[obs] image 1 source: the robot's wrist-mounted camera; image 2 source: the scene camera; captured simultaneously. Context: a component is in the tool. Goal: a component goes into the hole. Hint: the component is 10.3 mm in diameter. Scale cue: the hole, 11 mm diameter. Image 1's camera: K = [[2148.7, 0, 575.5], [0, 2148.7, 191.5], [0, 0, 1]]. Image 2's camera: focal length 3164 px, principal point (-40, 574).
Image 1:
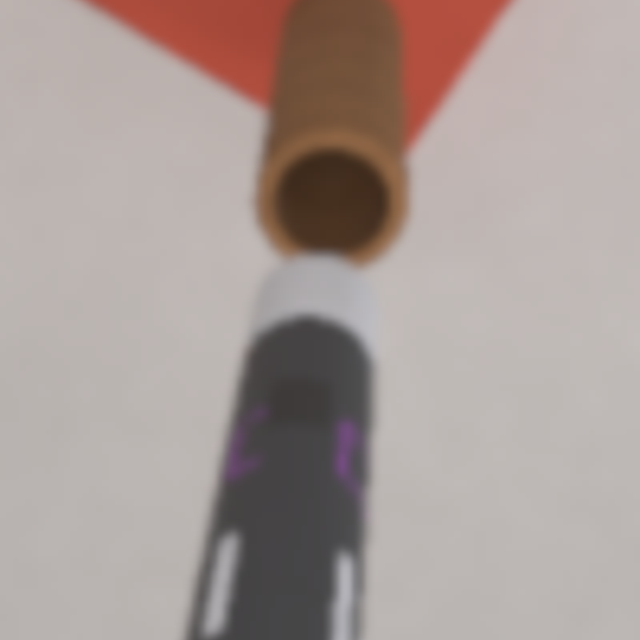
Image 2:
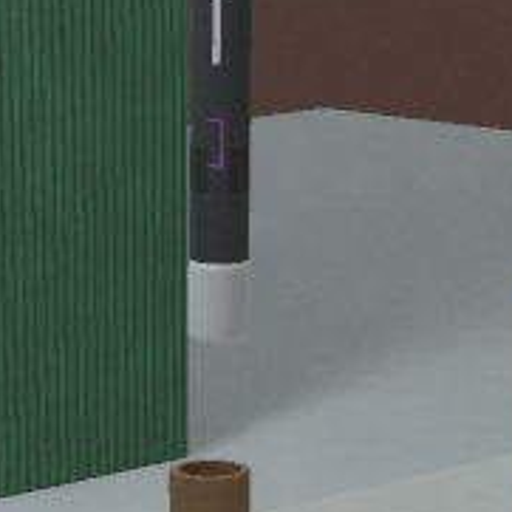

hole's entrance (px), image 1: (331, 203)
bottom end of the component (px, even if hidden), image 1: (317, 308)
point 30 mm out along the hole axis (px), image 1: (324, 326)
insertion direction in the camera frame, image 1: [-0.09, -0.32, 0.94]
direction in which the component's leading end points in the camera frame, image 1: [-0.07, -0.32, 0.95]
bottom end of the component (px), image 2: (217, 337)
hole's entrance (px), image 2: (209, 468)
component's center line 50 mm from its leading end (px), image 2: (221, 48)
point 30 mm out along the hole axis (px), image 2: (209, 299)
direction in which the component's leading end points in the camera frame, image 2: [0.01, 0.96, 0.29]
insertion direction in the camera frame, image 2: [0.02, 0.96, 0.27]
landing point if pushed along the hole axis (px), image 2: (217, 468)
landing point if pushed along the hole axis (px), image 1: (323, 215)
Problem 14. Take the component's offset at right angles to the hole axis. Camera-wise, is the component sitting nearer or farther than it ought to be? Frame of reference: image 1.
farther
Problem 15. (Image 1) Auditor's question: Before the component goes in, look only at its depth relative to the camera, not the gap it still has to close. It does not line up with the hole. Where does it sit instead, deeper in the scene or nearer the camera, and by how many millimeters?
Deeper in the scene, 1.3 mm
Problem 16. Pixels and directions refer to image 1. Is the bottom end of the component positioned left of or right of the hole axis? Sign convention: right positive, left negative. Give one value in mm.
-0.7
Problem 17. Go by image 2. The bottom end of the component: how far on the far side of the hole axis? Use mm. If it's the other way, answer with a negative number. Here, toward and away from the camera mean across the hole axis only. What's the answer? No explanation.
0.3
